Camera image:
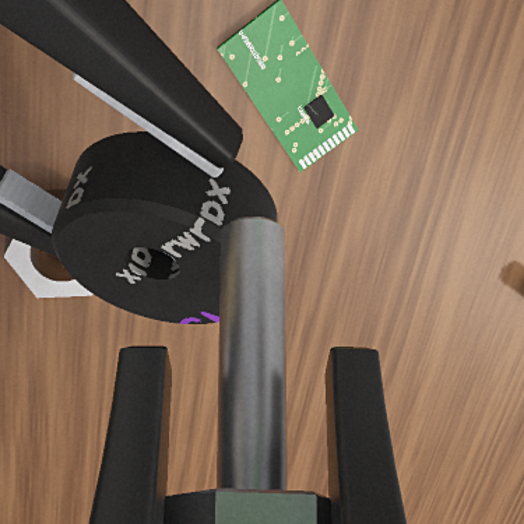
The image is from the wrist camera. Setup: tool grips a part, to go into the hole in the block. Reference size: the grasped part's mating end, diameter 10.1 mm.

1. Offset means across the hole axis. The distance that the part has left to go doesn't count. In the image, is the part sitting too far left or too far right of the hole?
Right

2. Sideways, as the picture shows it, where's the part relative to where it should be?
Too far right

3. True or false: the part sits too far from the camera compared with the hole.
False

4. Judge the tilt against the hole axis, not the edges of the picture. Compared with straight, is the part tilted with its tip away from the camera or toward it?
It's tilted with its tip toward the camera.

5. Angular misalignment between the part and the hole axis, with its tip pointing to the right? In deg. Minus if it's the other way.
-12

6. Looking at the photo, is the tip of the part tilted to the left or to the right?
To the left.
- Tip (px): x=253, y=229
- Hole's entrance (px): x=152, y=264
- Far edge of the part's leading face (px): x=247, y=241
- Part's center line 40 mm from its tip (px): x=251, y=484
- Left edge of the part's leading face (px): x=225, y=227
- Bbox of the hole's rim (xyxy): [124, 247, 179, 279]
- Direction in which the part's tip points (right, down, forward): [0.01, -0.96, 0.28]
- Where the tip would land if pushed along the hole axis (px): x=256, y=213
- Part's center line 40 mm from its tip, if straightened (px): x=197, y=469
